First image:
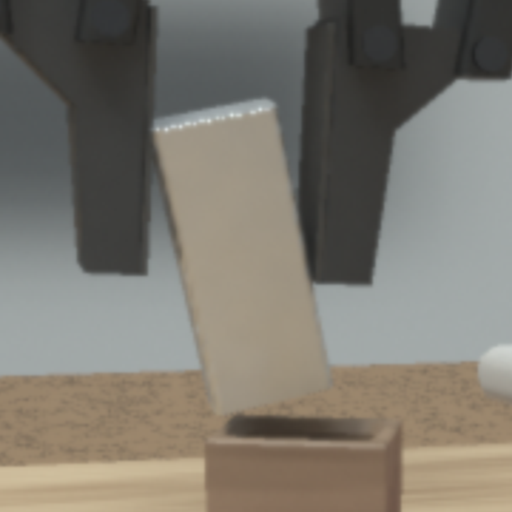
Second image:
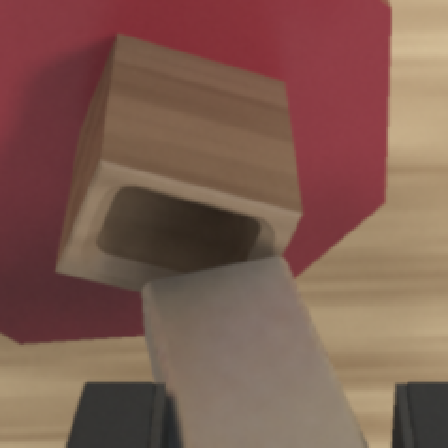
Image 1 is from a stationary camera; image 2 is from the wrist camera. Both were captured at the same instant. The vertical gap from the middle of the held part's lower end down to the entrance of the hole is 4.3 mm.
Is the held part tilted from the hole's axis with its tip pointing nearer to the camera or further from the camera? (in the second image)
further
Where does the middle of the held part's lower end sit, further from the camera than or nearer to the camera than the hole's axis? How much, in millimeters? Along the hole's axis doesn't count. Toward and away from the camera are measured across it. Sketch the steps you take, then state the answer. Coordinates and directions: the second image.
The second image: tip at [216, 301], hole at [178, 245]
The first image: tip at [270, 393], hole at [306, 428]
Let g be the gap along the axis, d the offset away from the second image's camera, and s the offset to the right in the second image
s ≈ 4.2 mm
In the second image it looks 5.9 mm out along the axis: 0.68 g + 0.73 d - 0.02 s = 5.9
In the first image it looks 4.9 mm out along the axis: 0.98 g + 0.21 d - 0.03 s = 4.9
Solving: g = 4.2 mm, d = 4.3 mm
Final answer: 4.3 mm further
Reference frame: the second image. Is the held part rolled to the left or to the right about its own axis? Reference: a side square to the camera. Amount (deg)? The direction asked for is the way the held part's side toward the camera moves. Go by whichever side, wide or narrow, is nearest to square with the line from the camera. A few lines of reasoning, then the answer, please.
Across its tip, its midline runs from [143, 316] to [286, 287]
Square to the camera, that would run from [146, 329] to [284, 274]
So it's rolled about 13° to the right
Final answer: 13° right
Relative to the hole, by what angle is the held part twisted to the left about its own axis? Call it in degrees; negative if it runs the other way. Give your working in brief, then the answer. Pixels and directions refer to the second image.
Across its tip, its midline runs from [143, 316] to [286, 287]
Matched to the hole, that would run from [147, 293] to [282, 309]
So it's rolled about 21° to the left
Final answer: 21
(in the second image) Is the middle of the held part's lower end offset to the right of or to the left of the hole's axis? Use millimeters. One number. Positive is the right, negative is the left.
4.2
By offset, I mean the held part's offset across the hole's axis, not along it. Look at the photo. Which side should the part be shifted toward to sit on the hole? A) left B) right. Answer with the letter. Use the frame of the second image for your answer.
A
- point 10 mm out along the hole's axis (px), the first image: [306, 356]
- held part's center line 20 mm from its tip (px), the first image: [240, 252]
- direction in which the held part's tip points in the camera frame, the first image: [0.13, 0.93, 0.35]
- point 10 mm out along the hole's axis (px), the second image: [176, 315]
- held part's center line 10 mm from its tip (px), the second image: [238, 368]
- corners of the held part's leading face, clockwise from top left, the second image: [141, 282], [286, 253], [287, 319], [145, 350]
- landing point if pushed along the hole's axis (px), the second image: [215, 272]
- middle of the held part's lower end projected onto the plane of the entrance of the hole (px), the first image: [271, 423]
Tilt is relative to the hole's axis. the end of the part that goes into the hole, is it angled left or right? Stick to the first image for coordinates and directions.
right
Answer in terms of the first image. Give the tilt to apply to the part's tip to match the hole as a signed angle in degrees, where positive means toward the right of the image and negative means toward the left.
-11°
